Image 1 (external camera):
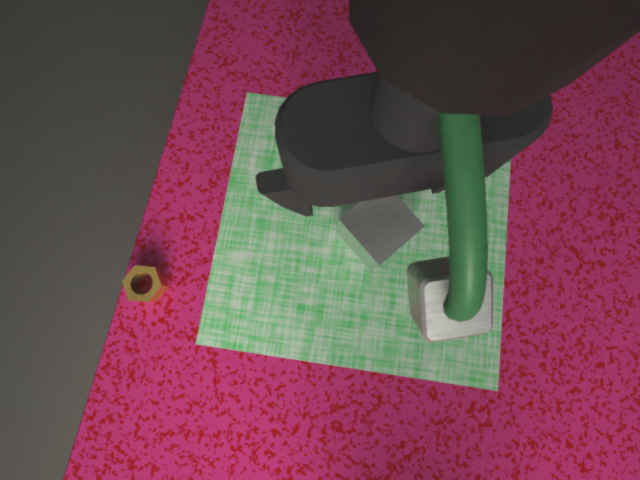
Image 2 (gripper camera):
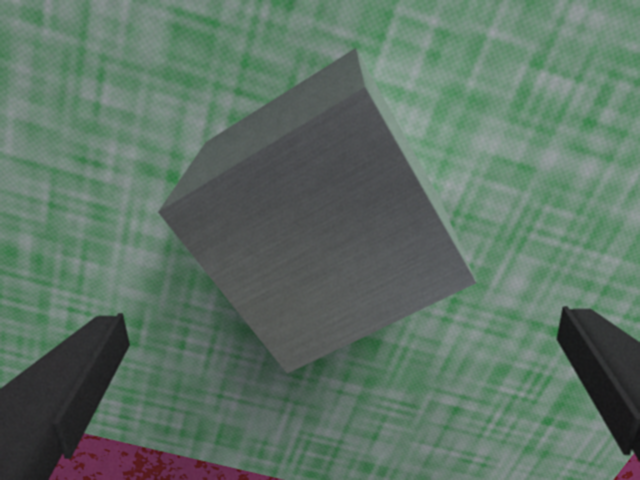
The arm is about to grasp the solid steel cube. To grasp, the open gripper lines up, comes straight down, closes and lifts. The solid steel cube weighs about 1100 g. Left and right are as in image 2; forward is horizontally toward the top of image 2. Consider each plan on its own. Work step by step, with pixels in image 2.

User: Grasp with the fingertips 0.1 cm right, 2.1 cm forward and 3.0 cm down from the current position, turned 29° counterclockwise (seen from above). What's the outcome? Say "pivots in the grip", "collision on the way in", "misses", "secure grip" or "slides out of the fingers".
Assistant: Open fingertips: (190, 279) and (523, 97)
Their height above the table: 2.1 cm
Way in: clear.
The fingers overlap it by 3.1 cm from their tips.
Width at the pads: 5.1 cm
Once gripped, the pads press on it head-on.
Weight: about 1100 g
Center of mass: (323, 203), 0.3 cm horizontally from the middle of where it's gripped
The pads can hold that.
Answer: secure grip

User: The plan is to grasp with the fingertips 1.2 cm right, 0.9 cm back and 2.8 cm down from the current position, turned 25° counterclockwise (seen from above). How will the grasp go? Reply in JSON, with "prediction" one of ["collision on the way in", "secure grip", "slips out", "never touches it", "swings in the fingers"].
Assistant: Open fingertips: (227, 358) and (552, 223)
Their height above the table: 2.3 cm
Way in: clear.
Between the pads: nothing. They close 0.2 cm to the side of it.
Answer: {"prediction": "never touches it"}

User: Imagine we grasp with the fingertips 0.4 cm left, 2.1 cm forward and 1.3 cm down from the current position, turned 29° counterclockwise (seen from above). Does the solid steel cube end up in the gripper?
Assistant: Open fingertips: (157, 312) and (527, 115)
Their height above the table: 3.9 cm
Way in: clear.
The fingers overlap it by 1.3 cm from their tips.
Width at the pads: 5.2 cm
Once gripped, the pads press on it head-on.
Weight: about 1100 g
Center of mass: (323, 203), 0.0 cm horizontally from the middle of where it's gripped
The pads can hold that.
Answer: Yes
